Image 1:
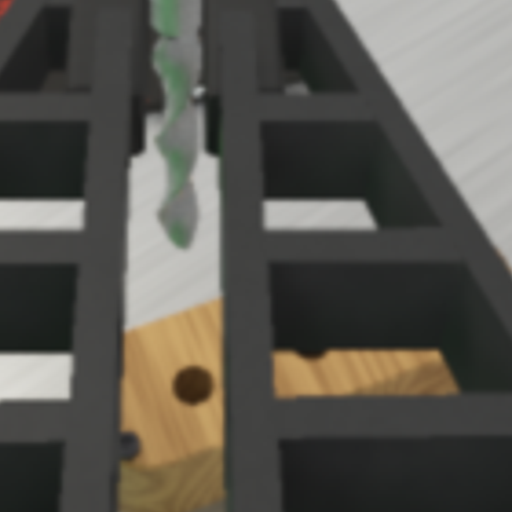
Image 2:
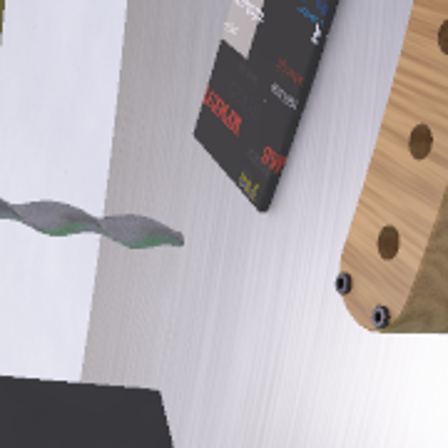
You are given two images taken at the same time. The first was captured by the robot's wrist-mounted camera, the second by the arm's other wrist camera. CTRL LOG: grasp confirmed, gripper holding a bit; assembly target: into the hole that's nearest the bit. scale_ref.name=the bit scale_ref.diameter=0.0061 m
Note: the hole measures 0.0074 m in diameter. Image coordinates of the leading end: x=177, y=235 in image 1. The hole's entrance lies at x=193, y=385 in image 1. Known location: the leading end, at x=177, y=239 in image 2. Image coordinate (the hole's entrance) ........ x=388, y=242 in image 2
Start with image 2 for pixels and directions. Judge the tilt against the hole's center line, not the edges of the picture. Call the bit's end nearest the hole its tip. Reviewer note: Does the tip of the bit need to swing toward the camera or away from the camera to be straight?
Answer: The tip needs to swing 3° away from the camera.
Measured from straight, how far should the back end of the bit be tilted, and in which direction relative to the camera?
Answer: 3°, toward the camera
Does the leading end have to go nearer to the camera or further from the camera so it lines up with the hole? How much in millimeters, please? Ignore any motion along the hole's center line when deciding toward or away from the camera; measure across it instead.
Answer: further, 1 mm
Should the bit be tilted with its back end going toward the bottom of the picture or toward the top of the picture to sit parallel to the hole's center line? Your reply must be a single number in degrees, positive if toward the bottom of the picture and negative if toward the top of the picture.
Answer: +4
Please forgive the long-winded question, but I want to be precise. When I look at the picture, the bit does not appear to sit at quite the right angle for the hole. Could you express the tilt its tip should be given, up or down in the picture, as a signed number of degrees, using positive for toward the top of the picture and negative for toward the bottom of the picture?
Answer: +4°
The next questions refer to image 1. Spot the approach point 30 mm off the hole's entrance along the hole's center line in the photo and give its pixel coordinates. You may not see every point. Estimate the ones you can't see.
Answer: x=189, y=294
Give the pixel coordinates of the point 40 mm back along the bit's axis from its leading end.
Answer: x=176, y=31
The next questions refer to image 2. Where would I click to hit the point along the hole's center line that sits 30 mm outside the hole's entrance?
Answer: x=270, y=232
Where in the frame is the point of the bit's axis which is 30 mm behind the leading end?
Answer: x=19, y=213
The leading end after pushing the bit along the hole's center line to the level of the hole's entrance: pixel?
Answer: x=389, y=255
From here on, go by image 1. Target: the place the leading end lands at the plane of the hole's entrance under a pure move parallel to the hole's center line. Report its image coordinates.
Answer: x=185, y=398
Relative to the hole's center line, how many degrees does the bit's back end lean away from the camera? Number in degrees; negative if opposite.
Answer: +5
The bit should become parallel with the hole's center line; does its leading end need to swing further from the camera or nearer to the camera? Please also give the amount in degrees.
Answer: further, 5°
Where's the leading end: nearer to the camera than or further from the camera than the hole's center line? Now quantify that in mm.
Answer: nearer, 2 mm
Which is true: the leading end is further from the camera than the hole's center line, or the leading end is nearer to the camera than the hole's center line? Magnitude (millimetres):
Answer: nearer, 2 mm
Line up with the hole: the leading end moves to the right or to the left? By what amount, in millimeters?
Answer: right, 1 mm
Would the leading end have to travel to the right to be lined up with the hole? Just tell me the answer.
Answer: yes
